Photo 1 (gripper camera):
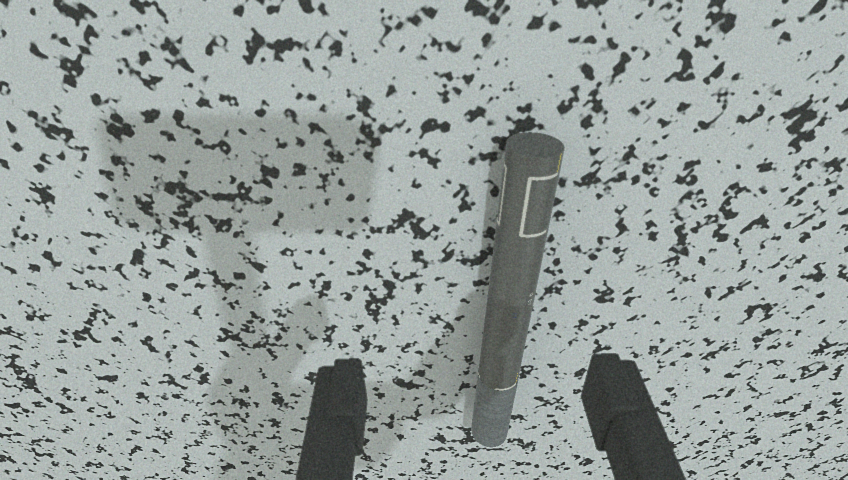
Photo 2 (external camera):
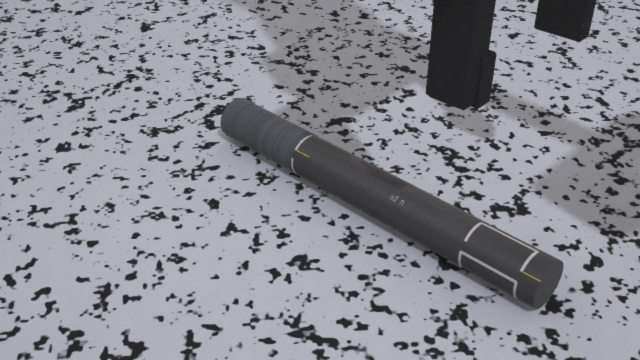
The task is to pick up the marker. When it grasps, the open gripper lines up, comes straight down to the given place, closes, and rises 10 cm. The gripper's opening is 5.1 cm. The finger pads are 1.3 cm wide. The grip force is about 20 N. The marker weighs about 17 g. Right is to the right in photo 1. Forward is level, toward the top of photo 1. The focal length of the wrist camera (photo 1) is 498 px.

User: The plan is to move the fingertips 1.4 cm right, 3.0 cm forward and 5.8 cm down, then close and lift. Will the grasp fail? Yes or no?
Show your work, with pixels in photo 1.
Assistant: Open fingertips: (422, 147) and (599, 143)
Their height above the table: 0.4 cm
Way in: clear.
The fingers overlap it by 1.3 cm from their tips.
Width at the pads: 1.5 cm
Once gripped, the pads press on it head-on.
Weight: about 17 g
Center of mass: (506, 321), 6.8 cm horizontally from the middle of where it's gripped
The pads can hold that.
Answer: No
